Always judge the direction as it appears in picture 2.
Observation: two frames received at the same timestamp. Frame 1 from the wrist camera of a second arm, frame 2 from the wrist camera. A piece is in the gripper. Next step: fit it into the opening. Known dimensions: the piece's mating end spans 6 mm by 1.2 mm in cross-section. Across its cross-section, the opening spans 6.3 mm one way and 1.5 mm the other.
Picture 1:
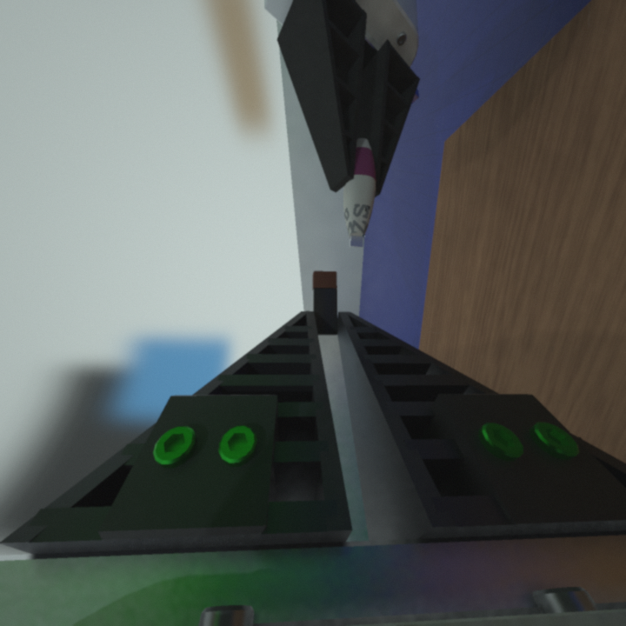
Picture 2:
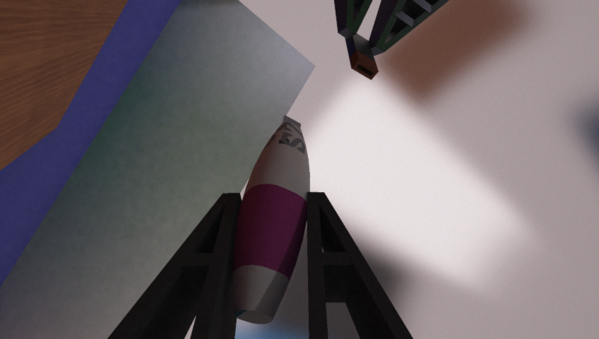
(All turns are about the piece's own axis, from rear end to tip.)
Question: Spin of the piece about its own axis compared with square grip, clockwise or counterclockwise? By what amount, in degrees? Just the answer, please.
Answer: Clockwise, 32°
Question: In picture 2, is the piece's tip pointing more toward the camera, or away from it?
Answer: Away
